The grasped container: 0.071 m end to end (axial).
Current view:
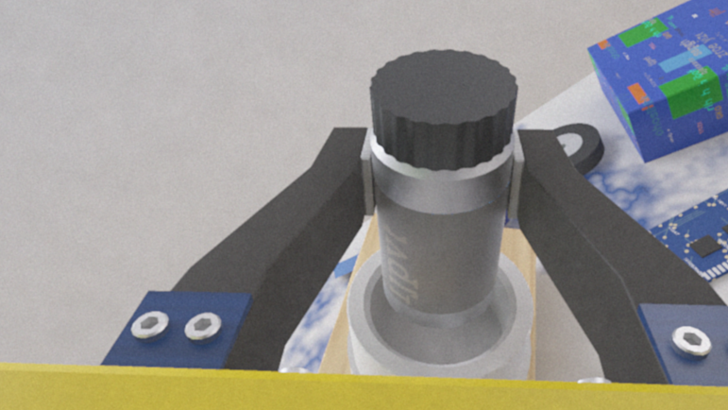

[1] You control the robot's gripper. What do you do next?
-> Shift the grasped container 3.4 mm toward the camera. Then slide it straight in.
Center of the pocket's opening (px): (439, 298)
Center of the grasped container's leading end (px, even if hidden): (439, 284)
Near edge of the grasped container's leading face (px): (438, 326)
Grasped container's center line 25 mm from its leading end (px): (440, 228)
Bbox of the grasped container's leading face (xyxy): [390, 248, 488, 326]
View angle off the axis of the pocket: 37 degrees
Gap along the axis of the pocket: 2.3 mm
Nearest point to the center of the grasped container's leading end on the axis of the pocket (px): (439, 293)
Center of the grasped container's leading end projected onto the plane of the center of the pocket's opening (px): (438, 289)
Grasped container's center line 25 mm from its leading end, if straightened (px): (440, 228)
